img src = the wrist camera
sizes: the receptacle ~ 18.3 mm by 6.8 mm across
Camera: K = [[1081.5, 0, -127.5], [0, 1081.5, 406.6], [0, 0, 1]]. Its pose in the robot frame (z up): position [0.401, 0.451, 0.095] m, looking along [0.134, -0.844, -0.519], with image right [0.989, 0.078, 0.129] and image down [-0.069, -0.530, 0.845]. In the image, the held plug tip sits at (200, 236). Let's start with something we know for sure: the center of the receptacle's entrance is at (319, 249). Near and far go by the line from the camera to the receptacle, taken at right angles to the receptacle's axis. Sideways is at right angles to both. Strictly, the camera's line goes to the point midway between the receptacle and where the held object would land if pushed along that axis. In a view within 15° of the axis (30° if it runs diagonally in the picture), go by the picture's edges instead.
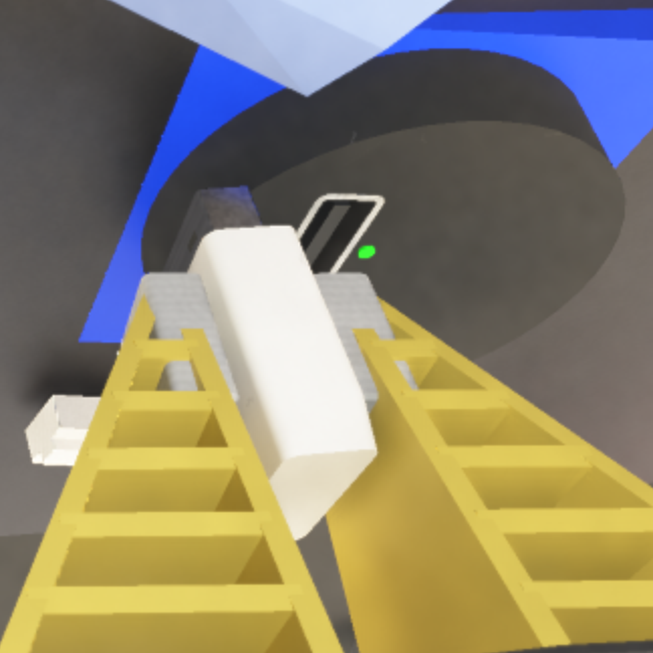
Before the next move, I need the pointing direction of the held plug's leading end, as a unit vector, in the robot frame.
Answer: [0.01, 0.00, -1.00]
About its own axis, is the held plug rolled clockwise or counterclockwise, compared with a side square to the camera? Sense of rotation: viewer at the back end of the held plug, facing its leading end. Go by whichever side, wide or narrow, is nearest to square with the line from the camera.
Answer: Clockwise
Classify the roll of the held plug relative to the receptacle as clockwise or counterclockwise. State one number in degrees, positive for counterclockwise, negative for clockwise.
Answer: 2
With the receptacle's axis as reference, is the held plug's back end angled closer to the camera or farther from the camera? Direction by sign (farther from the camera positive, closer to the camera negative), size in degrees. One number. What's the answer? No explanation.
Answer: 3
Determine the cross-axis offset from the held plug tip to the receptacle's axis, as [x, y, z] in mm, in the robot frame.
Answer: [16.3, -2.1, 1.7]
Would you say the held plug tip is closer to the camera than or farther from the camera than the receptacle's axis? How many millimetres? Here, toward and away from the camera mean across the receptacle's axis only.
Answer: Closer, 10.1 mm
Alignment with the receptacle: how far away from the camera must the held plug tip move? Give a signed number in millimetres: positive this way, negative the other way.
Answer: 10.1
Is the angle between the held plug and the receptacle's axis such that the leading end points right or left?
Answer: Left
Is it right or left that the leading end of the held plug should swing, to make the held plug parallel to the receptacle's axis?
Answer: Right
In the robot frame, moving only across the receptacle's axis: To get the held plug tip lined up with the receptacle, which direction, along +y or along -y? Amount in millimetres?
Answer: -y, 2.1 mm
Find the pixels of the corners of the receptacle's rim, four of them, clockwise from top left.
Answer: (324, 198), (378, 200), (314, 294), (265, 292)
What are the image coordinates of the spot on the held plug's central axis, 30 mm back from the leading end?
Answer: (274, 445)
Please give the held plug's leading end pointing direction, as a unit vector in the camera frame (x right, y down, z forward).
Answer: [-0.12, -0.85, 0.52]
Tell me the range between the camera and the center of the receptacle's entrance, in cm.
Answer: 15.1 cm
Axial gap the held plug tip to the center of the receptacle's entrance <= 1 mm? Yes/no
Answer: Yes
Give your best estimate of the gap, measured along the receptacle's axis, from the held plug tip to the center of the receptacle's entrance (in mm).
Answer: 0.5 mm
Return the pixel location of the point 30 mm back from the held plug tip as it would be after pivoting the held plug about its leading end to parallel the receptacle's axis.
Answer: (251, 445)
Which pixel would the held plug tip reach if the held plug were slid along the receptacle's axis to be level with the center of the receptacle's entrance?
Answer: (199, 234)
